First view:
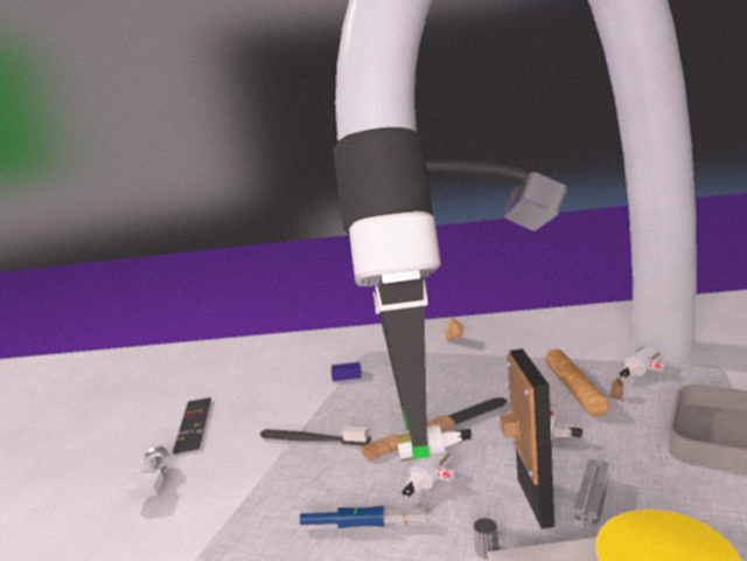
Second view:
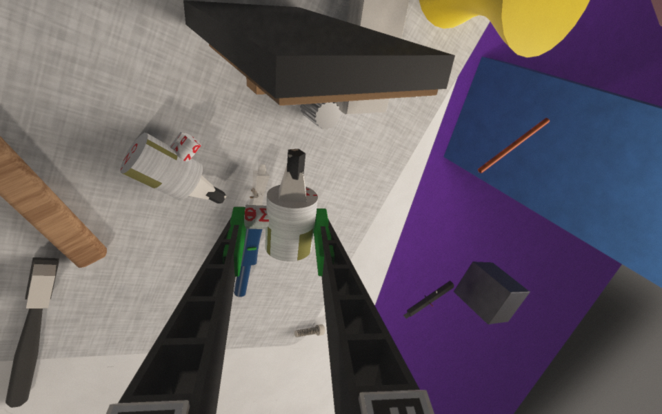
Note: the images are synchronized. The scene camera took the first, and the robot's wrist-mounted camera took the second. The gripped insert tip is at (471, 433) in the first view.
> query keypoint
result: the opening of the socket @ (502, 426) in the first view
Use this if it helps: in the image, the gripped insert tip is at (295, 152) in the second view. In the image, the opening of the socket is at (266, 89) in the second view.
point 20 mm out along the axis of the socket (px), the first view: (475, 430)
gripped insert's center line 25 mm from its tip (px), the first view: (436, 439)
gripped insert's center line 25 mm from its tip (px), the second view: (292, 202)
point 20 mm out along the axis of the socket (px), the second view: (266, 138)
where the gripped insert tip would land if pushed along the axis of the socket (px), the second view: (299, 92)
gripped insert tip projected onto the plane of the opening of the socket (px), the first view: (506, 427)
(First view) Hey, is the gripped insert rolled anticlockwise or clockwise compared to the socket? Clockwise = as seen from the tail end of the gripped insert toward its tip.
anticlockwise
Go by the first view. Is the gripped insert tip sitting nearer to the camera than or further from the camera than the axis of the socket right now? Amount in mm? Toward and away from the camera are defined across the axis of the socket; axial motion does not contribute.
12.1 mm nearer
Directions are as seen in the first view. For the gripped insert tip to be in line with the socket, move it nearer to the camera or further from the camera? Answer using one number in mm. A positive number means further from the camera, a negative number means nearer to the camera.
12.1
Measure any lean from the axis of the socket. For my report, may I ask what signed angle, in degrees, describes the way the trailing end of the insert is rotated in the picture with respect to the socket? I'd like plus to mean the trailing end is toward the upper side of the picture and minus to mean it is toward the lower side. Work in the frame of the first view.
-2°
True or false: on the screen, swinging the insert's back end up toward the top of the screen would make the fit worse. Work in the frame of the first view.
False
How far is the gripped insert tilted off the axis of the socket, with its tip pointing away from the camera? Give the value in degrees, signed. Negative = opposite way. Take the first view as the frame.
-2
